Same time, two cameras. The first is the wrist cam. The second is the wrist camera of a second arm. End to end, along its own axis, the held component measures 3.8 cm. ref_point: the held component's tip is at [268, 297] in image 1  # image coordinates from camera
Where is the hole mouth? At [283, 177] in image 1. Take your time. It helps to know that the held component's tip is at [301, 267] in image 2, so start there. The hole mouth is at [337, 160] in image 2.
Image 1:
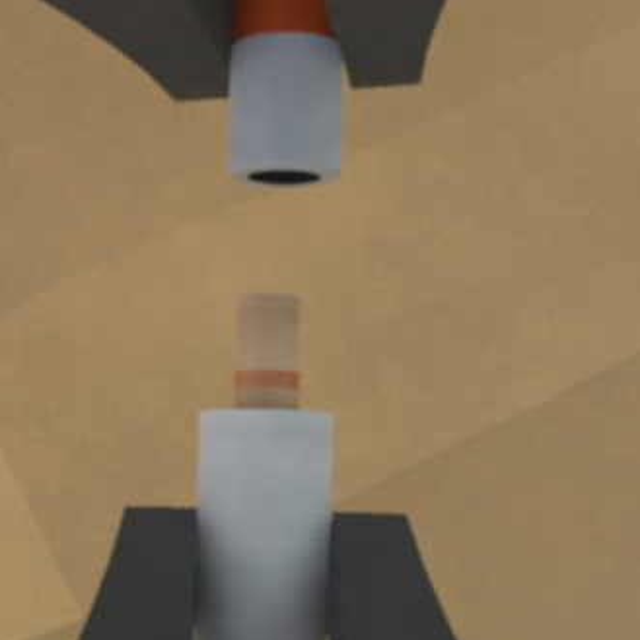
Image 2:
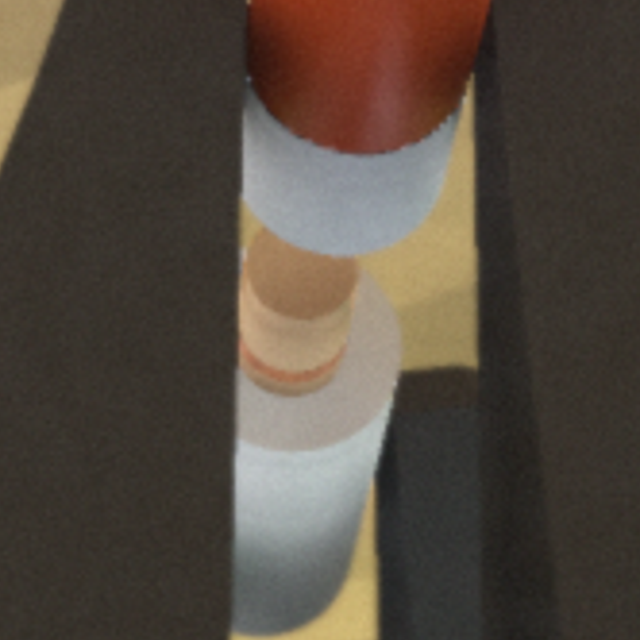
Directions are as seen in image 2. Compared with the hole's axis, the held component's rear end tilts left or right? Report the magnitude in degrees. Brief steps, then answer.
Tip at [301, 267]
30 mm back along its center line: [265, 494]
If it were straight, that would be at [262, 493]
The difference has a component of 2.5 px right
At about 19.45 px/mm, that's 2.5 / 19.45 = 0.1 mm
Its rear end leans asin(0.1 / 30) = 0° that way
Final answer: 0°
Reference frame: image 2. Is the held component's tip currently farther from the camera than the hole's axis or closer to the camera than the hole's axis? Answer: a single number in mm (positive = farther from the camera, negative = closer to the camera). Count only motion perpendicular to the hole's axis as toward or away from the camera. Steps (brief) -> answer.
Image 2: tip at [301, 267], hole at [337, 160]
Image 1: tip at [268, 297], hole at [283, 177]
Let g be the gap along the axis, d the offset away from image 2's camera, and s the offset to the right in image 2
s ≈ -0.7 mm
In image 2 it looks 4.8 mm out along the axis: 0.42 g - 0.91 d - 0.01 s = 4.8
In image 1 it looks 9.1 mm out along the axis: 0.98 g + 0.2 d - 0.06 s = 9.1
Solving: g = 9.4 mm, d = -0.9 mm
Final answer: -0.9
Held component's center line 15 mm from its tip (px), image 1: [264, 490]
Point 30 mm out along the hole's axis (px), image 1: [273, 562]
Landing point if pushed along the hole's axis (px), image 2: [317, 177]
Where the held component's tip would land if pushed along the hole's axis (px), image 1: [272, 175]
